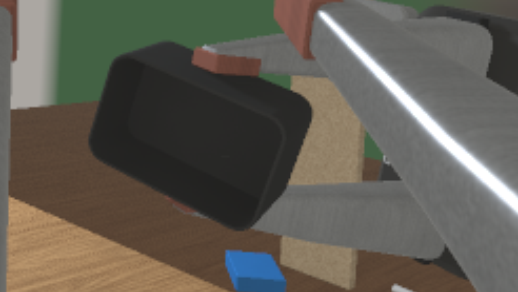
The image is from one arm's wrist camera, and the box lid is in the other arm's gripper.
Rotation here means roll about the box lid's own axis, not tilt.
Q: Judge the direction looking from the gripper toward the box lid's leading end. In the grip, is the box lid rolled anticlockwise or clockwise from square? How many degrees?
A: Anticlockwise, 8.3 deg
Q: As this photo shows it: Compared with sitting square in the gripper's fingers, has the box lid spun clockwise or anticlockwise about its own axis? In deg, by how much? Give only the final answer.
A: Clockwise, 8.3 deg
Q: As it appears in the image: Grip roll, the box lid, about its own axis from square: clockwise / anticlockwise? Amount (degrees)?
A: Clockwise, 8.3 deg
